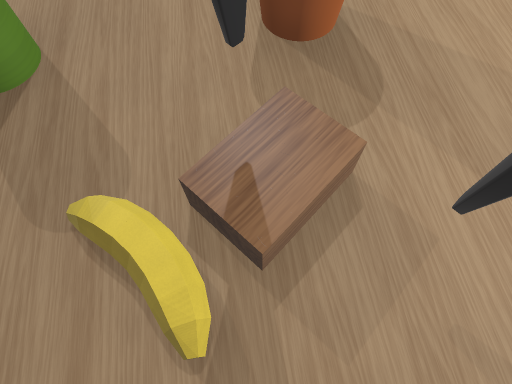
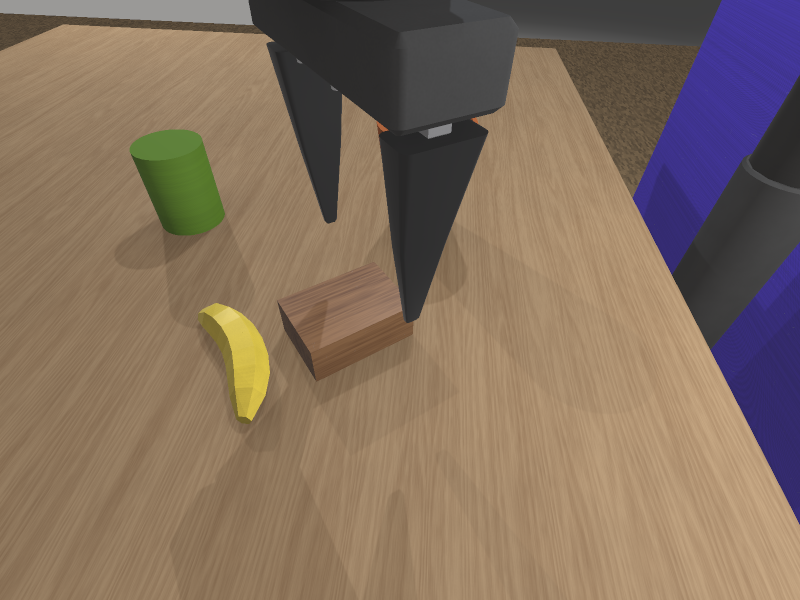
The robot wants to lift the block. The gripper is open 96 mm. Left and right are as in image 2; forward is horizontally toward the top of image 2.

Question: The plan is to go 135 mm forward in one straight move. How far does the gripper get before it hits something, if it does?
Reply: All the way
